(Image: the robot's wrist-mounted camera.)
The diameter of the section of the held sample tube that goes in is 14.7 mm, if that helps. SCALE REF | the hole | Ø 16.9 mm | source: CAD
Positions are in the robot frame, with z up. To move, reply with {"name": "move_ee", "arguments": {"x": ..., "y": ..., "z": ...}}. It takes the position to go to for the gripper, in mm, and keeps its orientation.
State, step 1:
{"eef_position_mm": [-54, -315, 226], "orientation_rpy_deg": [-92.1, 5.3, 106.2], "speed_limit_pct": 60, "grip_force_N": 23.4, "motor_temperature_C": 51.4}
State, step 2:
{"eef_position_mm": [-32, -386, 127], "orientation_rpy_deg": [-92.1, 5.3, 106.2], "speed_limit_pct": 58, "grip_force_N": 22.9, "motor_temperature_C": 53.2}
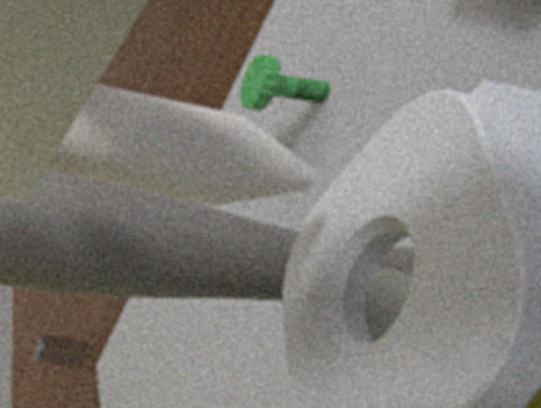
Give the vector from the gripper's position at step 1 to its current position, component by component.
[22, -71, -99]

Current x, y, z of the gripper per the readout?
[-32, -386, 127]
